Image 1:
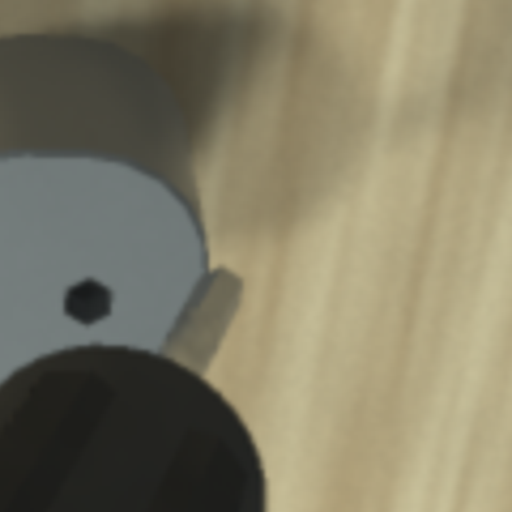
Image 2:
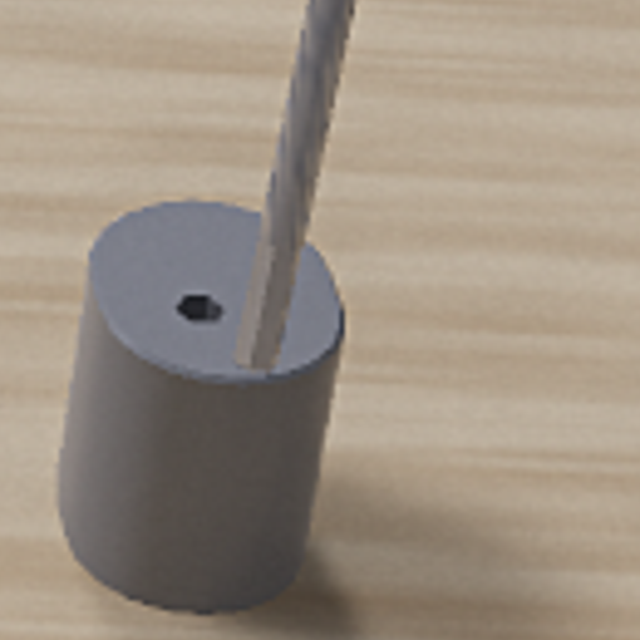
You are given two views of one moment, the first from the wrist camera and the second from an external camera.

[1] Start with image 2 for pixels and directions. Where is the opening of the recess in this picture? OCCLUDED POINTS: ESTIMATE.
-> [200, 309]
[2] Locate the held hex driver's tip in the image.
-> [254, 365]
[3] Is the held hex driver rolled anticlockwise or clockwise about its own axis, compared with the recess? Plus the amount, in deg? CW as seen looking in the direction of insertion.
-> 1 deg anticlockwise
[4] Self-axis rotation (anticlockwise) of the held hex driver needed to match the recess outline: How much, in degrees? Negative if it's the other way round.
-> -1
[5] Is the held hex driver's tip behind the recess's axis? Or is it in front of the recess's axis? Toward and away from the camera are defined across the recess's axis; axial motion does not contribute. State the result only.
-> in front
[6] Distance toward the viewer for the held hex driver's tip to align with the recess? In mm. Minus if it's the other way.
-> -8.1
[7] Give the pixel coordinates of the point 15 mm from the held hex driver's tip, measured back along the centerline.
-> [294, 177]
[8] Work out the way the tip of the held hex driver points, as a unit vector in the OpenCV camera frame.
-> [-0.16, 0.95, 0.28]
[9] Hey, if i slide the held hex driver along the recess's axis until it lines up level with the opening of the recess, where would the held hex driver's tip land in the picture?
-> [250, 385]
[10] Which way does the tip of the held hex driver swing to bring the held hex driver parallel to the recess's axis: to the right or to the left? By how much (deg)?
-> 2 deg right
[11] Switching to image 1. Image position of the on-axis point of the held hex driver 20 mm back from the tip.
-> [169, 385]
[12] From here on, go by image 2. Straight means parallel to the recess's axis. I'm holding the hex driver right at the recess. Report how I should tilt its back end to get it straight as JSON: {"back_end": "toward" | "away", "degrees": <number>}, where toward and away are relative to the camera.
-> {"back_end": "toward", "degrees": 16}
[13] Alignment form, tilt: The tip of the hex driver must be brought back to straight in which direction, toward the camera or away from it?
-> The tip must be brought back 16° away from the camera.
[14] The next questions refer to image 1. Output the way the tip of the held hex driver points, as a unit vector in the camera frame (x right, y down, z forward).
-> [0.25, -0.42, 0.87]
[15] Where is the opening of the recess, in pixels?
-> [88, 302]
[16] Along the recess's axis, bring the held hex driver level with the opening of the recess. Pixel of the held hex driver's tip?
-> [219, 276]
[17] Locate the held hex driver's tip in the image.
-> [221, 288]
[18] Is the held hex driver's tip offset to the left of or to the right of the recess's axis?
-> right
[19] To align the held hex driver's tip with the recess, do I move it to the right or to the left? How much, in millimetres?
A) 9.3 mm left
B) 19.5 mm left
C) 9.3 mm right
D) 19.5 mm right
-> A
